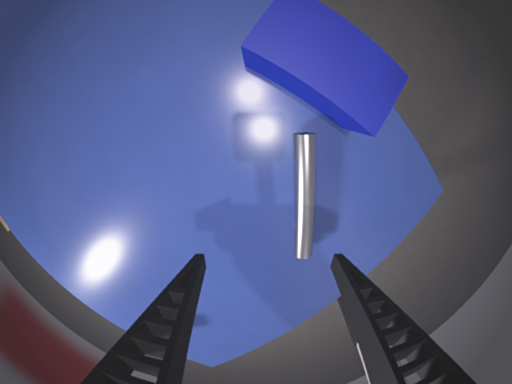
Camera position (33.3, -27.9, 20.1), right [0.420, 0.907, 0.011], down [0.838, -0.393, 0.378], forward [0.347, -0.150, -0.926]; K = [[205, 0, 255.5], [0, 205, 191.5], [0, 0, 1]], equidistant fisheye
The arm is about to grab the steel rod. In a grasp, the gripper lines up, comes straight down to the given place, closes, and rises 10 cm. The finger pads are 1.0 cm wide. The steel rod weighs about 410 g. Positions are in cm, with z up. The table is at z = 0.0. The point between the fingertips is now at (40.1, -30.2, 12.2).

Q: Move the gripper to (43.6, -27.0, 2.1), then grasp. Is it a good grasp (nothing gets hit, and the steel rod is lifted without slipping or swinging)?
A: No

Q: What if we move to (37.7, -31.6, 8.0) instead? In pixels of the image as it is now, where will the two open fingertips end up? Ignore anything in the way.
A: (182, 199) and (282, 201)

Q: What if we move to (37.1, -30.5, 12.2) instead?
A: (166, 216) and (310, 219)

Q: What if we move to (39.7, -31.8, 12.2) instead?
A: (177, 263) and (302, 266)

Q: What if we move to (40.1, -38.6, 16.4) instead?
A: (87, 331) and (186, 361)
